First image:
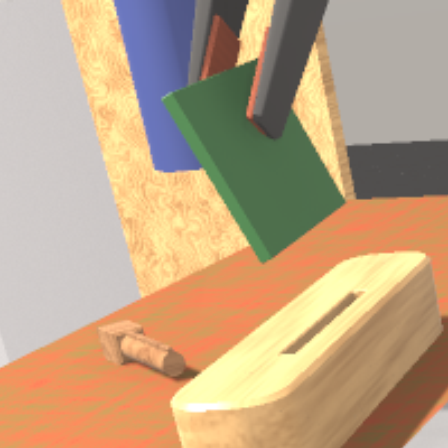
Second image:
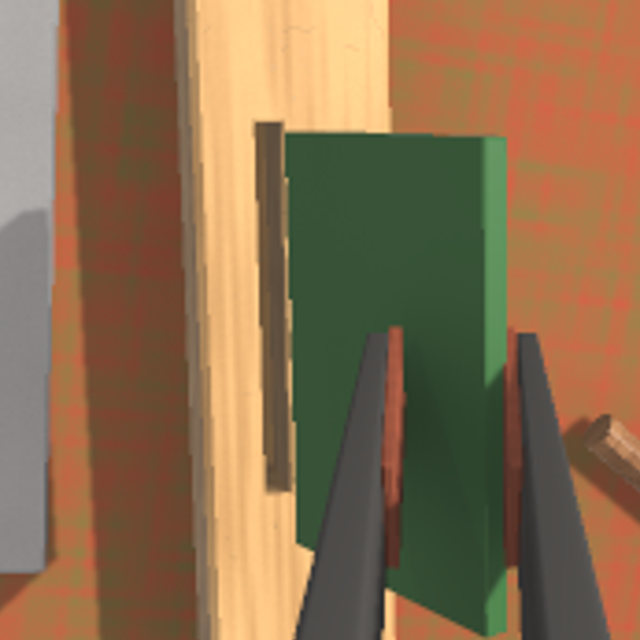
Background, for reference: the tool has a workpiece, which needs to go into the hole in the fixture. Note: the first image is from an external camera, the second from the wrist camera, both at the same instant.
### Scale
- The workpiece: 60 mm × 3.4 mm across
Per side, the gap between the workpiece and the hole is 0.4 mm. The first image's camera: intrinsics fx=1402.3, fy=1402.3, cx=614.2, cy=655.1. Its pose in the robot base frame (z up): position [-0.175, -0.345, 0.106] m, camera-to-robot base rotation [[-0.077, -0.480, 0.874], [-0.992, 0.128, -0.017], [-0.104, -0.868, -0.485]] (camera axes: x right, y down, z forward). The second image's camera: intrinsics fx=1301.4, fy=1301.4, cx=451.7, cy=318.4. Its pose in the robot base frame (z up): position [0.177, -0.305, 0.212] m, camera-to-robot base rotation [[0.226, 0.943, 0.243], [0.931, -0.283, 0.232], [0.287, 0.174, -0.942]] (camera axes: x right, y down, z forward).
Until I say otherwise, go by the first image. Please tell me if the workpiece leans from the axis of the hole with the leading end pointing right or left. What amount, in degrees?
right, 20 degrees
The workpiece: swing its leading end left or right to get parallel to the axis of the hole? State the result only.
left
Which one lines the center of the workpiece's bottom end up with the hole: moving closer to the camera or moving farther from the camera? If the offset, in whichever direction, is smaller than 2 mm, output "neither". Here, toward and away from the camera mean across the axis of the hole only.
neither
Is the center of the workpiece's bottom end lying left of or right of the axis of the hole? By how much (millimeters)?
left, 0.1 mm
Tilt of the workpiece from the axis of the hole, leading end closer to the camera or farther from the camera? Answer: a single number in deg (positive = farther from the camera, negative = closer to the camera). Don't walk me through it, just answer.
-8
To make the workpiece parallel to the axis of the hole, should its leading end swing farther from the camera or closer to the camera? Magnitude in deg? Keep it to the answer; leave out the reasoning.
farther, 8 degrees
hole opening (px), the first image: (325,319)
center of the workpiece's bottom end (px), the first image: (307,231)
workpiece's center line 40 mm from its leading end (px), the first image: (223,91)
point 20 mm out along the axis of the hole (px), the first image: (310,247)
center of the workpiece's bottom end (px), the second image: (300,341)
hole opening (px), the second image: (273,313)
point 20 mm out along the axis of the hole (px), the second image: (294,336)
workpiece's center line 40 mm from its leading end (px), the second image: (474,388)
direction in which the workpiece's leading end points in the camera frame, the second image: [-0.61, -0.13, 0.78]
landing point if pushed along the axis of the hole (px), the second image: (273,312)
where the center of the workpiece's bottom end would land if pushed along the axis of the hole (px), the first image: (325,319)
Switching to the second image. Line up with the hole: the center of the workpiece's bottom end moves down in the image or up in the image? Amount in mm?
down, 0.1 mm
